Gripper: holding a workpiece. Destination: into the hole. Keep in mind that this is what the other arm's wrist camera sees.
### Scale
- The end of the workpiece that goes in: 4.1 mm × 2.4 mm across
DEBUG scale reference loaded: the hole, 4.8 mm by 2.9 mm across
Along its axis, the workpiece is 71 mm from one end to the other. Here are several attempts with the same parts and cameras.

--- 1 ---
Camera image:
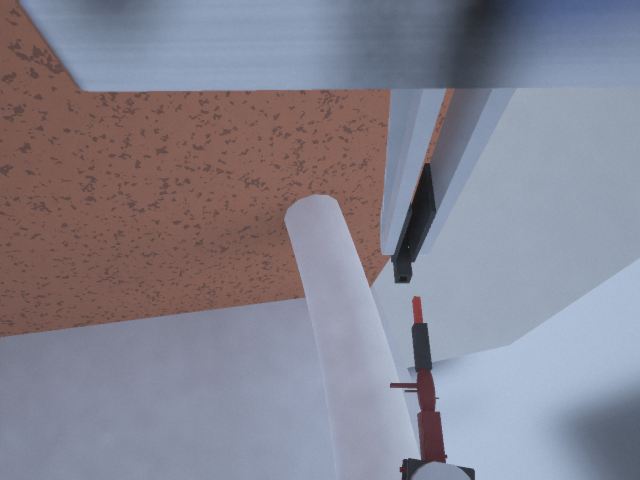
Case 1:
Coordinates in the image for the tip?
[416, 298]

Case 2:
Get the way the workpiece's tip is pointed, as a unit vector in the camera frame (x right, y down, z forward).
[0.02, -0.87, 0.50]

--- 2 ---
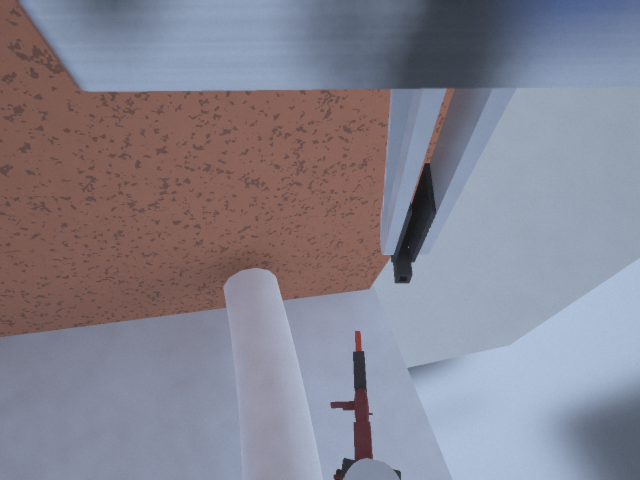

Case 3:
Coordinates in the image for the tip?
[357, 333]

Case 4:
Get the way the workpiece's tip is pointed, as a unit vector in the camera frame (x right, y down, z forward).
[0.03, -0.68, 0.73]

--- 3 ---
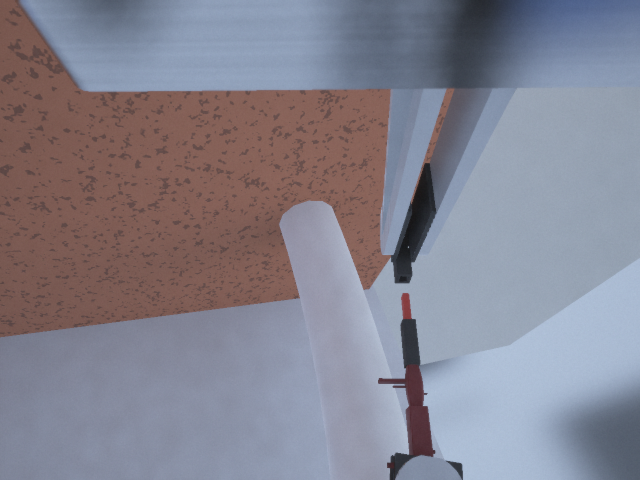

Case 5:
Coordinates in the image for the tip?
[405, 295]

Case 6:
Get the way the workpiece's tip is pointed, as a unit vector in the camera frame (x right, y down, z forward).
[0.02, -0.85, 0.53]

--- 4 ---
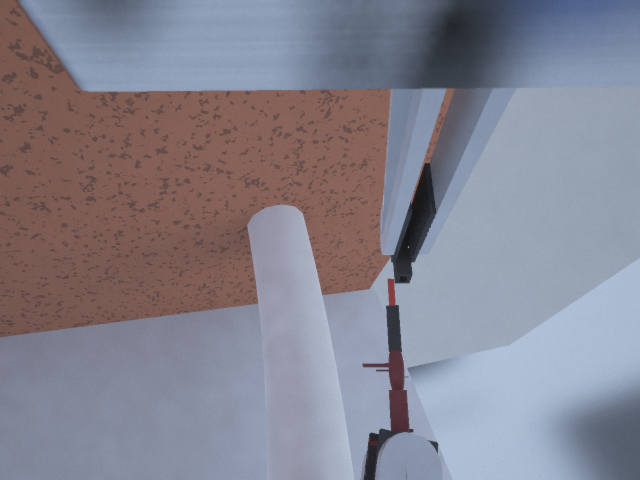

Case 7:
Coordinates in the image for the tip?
[390, 280]

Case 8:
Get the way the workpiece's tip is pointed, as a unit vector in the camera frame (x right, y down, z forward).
[0.01, -0.92, 0.40]

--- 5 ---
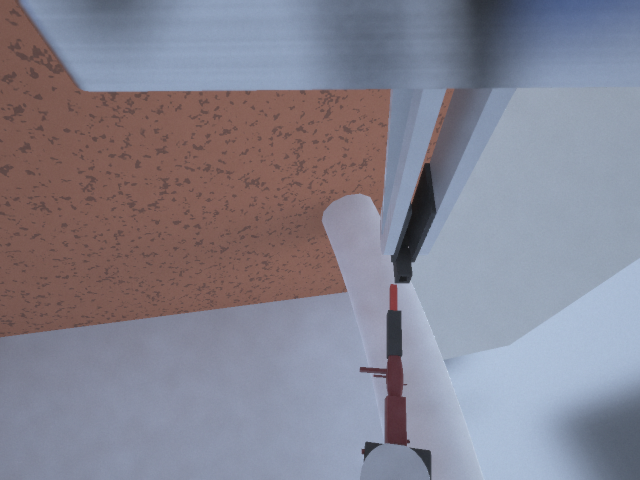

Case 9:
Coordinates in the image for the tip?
[393, 286]

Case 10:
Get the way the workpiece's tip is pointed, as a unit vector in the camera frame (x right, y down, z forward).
[0.08, -0.86, 0.50]

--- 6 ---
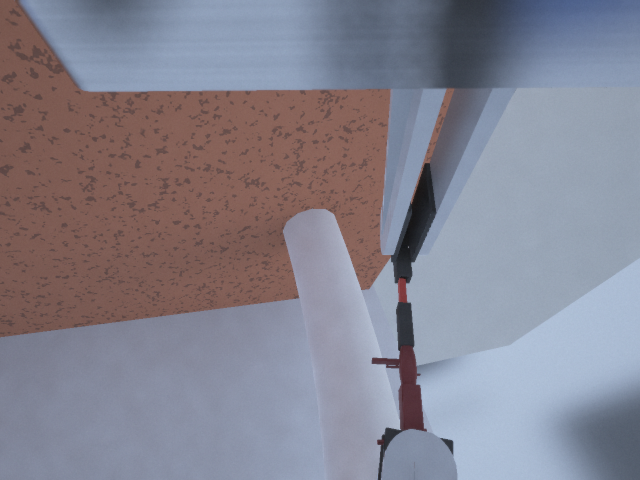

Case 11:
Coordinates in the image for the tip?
[401, 281]

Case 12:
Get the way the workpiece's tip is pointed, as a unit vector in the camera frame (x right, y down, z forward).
[0.06, -0.80, 0.59]

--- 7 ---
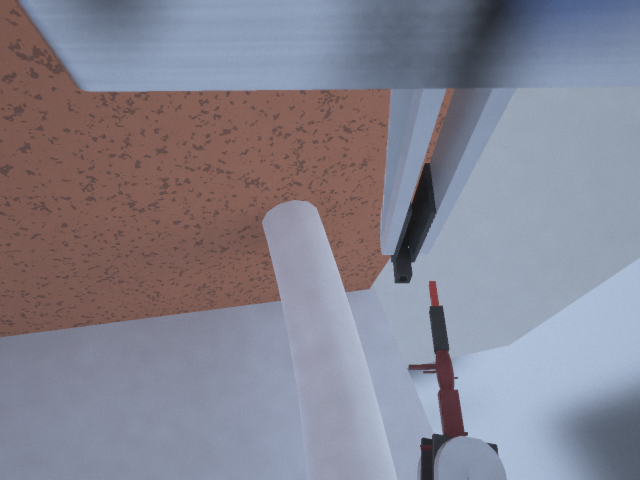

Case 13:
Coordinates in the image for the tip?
[432, 283]

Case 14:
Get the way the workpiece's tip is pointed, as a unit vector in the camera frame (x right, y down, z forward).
[0.02, -0.85, 0.53]

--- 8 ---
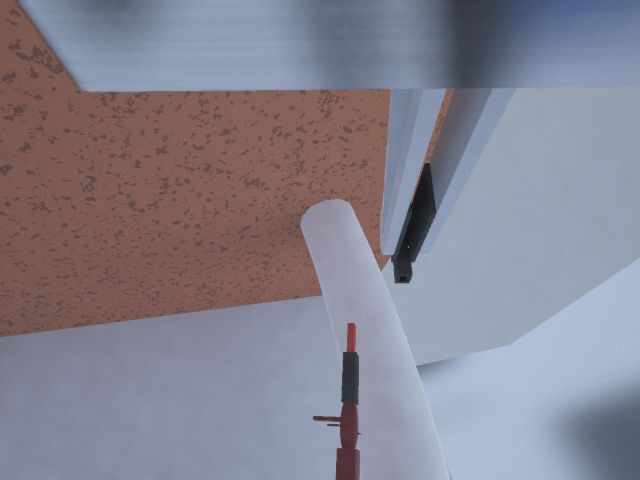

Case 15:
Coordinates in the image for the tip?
[352, 324]

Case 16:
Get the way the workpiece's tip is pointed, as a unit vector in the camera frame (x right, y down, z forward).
[0.07, -0.86, 0.51]
